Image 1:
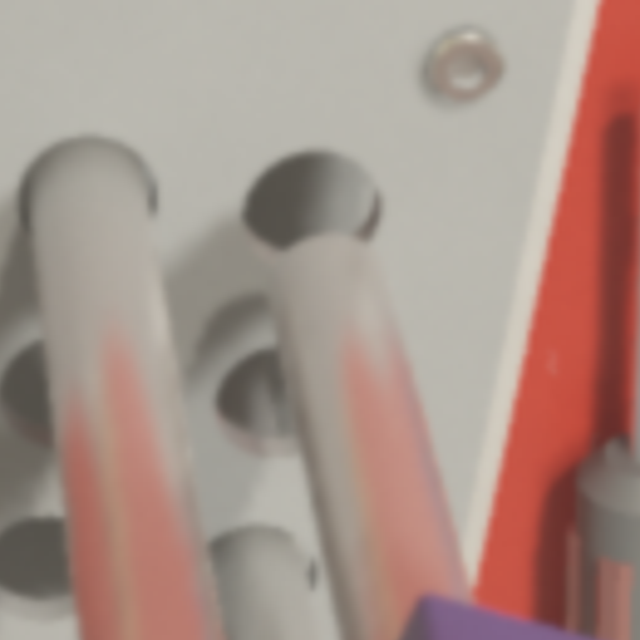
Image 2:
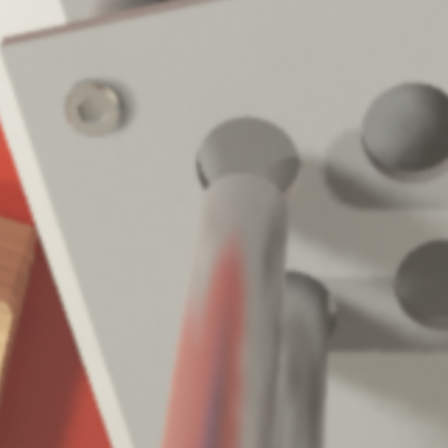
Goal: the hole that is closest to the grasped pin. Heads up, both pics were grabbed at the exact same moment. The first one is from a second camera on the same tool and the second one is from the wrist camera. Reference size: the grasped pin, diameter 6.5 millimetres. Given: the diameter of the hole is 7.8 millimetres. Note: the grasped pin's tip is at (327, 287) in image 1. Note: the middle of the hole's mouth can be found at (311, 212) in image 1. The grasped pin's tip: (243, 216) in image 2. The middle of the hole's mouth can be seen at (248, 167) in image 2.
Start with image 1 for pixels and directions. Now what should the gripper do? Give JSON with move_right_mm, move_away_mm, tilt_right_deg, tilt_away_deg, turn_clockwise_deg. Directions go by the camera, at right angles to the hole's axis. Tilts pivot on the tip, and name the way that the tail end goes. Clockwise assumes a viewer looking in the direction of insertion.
{"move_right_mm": 0.2, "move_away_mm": 0.1, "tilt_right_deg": 0, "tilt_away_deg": 0, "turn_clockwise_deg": 0}
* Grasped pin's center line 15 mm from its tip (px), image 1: (364, 443)
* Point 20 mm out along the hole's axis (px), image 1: (361, 409)
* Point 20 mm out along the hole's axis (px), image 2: (234, 290)
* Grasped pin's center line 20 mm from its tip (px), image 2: (228, 354)
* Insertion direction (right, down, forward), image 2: [-0.01, -0.61, 0.79]
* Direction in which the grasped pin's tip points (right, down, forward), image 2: [-0.01, -0.62, 0.79]
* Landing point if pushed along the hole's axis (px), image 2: (248, 169)
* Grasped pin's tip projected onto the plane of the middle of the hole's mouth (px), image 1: (308, 211)
